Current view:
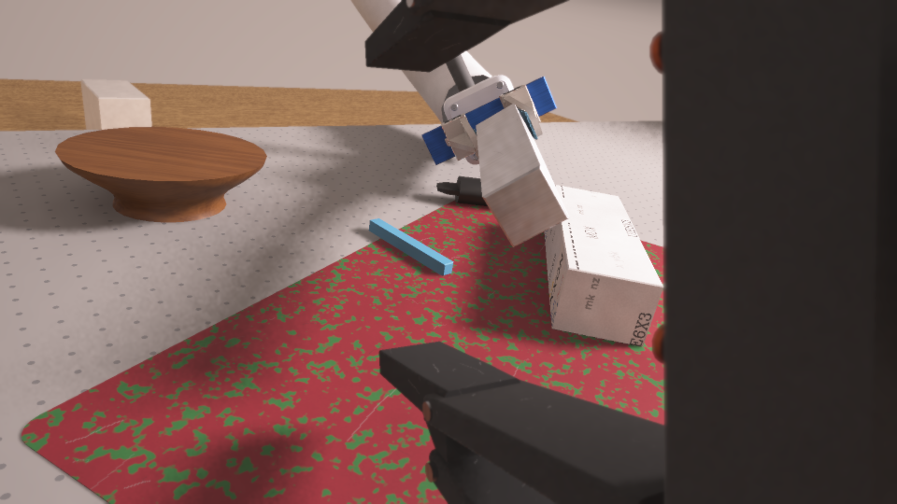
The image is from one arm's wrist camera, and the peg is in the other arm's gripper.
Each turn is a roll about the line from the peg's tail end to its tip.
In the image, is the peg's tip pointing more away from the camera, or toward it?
Toward
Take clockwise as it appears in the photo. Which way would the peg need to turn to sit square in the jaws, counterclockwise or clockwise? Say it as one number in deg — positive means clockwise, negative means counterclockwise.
6
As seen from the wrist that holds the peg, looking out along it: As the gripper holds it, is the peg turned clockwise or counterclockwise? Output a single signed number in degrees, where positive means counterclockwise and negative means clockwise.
-6
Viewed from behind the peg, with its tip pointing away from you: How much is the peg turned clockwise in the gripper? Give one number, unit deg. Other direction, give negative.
6
